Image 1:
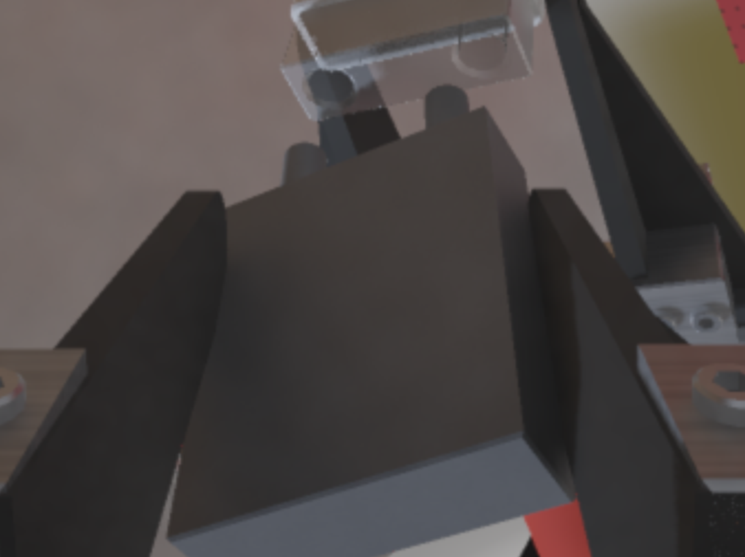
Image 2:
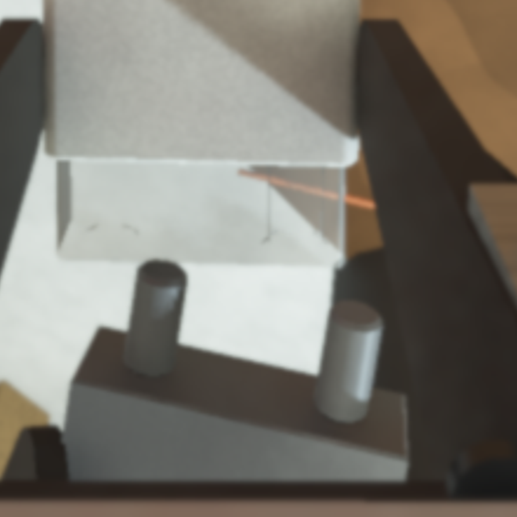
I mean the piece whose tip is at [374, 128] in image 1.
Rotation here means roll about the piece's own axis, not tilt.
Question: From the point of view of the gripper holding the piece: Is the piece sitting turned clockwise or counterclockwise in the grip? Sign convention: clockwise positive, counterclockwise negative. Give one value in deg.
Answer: -27

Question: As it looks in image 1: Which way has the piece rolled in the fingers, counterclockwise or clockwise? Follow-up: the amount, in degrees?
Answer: counterclockwise, 27°

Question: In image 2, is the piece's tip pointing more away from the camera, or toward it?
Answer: toward

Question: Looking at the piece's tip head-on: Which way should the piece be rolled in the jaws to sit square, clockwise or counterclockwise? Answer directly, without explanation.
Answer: counterclockwise

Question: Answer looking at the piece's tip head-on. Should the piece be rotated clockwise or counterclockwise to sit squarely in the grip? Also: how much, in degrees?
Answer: counterclockwise, 27°
